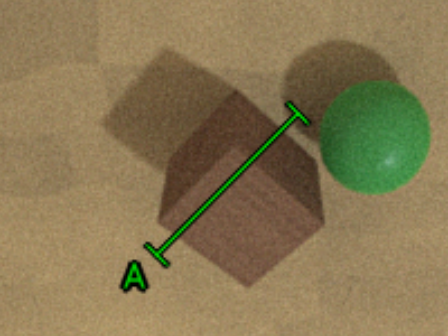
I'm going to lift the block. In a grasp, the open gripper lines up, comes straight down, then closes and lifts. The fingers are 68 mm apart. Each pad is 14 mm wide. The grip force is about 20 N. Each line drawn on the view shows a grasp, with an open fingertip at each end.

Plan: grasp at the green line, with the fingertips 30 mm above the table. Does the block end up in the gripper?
Yes.
